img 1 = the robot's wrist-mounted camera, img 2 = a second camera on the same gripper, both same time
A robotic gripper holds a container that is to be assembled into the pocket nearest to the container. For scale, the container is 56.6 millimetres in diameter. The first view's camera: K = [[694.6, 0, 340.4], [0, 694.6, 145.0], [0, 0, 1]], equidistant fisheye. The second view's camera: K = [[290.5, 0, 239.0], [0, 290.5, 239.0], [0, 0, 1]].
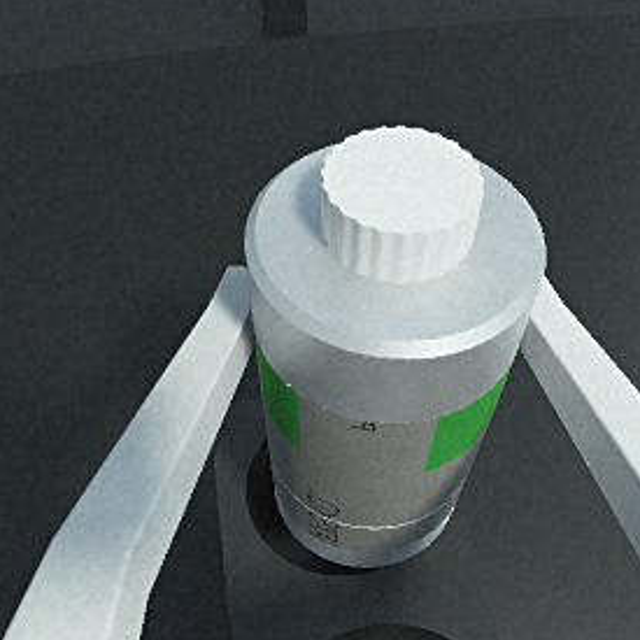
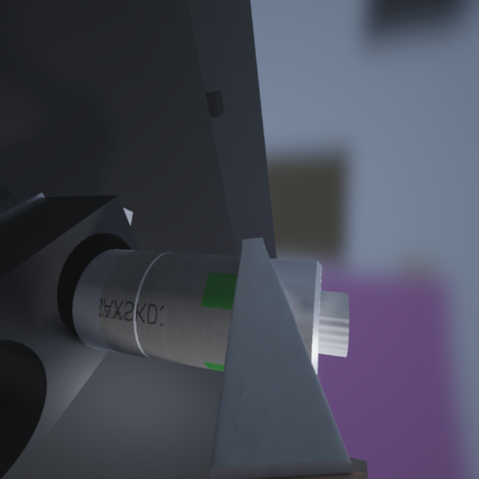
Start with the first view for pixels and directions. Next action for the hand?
Shift the container 7.8 mm left. Then push it straight in.
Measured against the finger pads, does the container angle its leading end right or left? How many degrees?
1° left
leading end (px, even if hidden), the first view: [365, 486]
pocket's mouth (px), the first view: [340, 487]
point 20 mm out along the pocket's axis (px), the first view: [340, 462]
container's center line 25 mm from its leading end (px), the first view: [369, 452]
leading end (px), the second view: [109, 297]
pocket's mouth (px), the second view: [104, 285]
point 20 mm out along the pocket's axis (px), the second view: [133, 287]
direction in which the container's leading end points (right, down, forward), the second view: [-0.96, -0.04, 0.28]
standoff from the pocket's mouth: 2.1 mm
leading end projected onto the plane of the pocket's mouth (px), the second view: [107, 296]
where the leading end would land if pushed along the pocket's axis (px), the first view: [365, 488]
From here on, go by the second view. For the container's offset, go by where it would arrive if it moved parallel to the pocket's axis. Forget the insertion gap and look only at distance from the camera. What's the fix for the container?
Move it toward the camera.
